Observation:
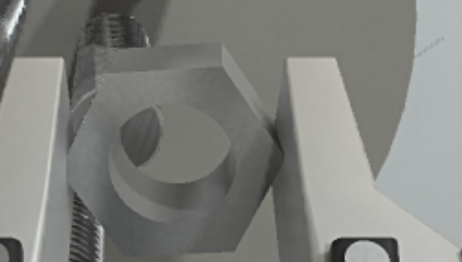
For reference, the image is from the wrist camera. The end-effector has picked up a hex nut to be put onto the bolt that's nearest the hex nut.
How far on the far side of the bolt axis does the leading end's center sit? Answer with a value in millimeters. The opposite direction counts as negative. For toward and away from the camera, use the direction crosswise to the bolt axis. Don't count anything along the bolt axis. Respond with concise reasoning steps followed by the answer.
Leading end at x=176, y=130, bolt at x=115, y=131
Gap along the axis ≈ 11.9 mm
Pushed straight on, it lands at x=170, y=105
Its miss has a component of 19.7 px towards the camera
Scale that way ≈ 5.95 px/mm
Offset = 19.7 / 5.95 = 3.3 mm
Answer: -3.3
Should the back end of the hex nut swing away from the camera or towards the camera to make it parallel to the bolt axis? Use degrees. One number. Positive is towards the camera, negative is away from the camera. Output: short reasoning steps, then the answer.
If it were straight, the hex nut would be seen about 20° from end-on
It's seen about 19° from end-on
Its back end leans 20 - 19 = 1° towards the camera, so its leading end points away from the camera
Answer: -1
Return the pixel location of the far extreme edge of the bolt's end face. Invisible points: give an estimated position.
x=120, y=173
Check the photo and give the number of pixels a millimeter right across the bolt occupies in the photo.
6.3
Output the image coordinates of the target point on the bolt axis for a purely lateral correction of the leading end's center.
x=115, y=158
